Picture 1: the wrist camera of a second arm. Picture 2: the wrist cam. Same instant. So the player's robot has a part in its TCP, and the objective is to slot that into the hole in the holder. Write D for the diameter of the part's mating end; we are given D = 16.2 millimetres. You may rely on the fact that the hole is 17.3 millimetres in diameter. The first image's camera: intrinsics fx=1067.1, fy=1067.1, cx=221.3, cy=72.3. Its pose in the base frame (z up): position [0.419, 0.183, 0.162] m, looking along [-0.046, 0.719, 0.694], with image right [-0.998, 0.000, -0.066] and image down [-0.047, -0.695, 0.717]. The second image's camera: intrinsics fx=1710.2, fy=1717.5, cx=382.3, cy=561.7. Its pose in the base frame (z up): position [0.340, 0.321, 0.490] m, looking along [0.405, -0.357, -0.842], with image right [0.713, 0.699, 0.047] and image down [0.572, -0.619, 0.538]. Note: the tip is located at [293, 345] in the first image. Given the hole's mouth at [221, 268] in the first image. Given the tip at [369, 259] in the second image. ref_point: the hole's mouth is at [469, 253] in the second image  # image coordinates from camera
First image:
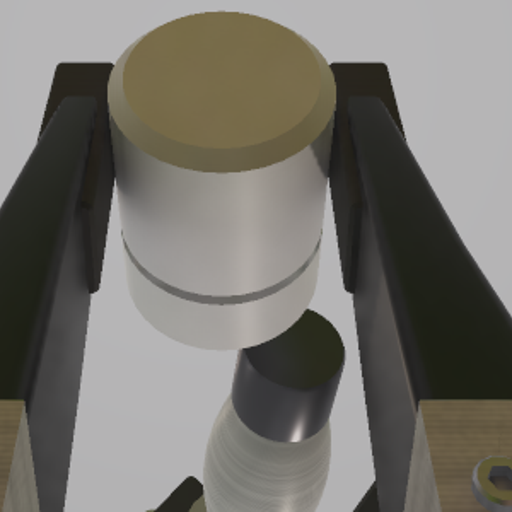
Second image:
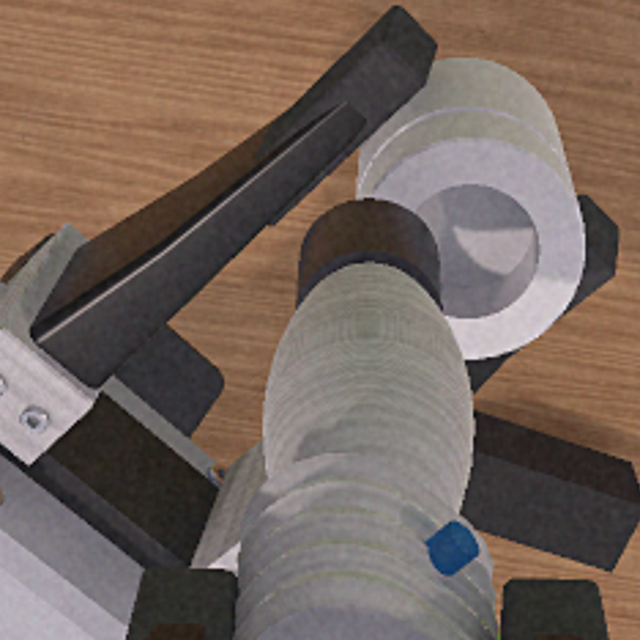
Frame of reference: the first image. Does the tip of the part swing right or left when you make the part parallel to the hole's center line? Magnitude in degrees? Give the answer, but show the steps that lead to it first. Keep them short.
Tip at [293, 345]
30 mm back along its center line: [268, 455]
If it were straight, that would be at [285, 441]
The difference has a component of 17.2 px left
At about 5.88 px/mm, that's 17.2 / 5.88 = 2.9 mm
Its rear end leans asin(2.9 / 30) = 6° that way, so its tip points right
Final answer: 6° left
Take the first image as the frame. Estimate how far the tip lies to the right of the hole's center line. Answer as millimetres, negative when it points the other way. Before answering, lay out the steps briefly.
Tip at [293, 345], hole at [221, 268]
Gap along the axis ≈ 11.2 mm
Pushed straight in, it lands at [297, 302]
Its miss has a component of 76.8 px right
Scale that way ≈ 6.81 px/mm
Offset = 76.8 / 6.81 = 11.3 mm
Final answer: 11.3
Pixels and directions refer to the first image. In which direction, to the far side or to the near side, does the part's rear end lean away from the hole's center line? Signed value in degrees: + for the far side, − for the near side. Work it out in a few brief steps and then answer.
Tip at [293, 345]
30 mm back along its center line: [268, 455]
If it were straight, that would be at [285, 441]
The difference has a component of 15.3 px to the near side
At about 5.52 px/mm, that's 15.3 / 5.52 = 2.8 mm
Its rear end leans asin(2.8 / 30) = 5° that way, so its tip points to the far side
Final answer: -5
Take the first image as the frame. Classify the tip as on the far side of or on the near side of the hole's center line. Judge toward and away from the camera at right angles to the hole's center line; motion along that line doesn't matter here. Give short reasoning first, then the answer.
The first image: tip at [293, 345], hole at [221, 268]
The second image: tip at [369, 259], hole at [469, 253]
Let g be the gap along the axis, d the offset away from the first image's camera, and s the offset to the right in the first image
s ≈ 11.3 mm
In the first image it looks 11.5 mm out along the axis: 0.59 g - 0.8 d + 0.05 s = 11.5
In the second image it looks -11.6 mm across the axis (right is positive): 0.74 d - 0.67 s = -11.6
Solving: g = 11.2 mm, d = -5.4 mm
Final answer: near side
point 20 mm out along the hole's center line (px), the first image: [221, 342]
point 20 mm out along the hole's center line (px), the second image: [475, 315]
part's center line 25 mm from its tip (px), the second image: [368, 374]
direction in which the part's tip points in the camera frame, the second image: [0.00, -0.62, 0.79]
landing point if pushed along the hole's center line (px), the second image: [370, 226]
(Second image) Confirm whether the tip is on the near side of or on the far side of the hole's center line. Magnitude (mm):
3.8 mm to the near side
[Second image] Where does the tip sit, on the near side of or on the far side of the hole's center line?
near side
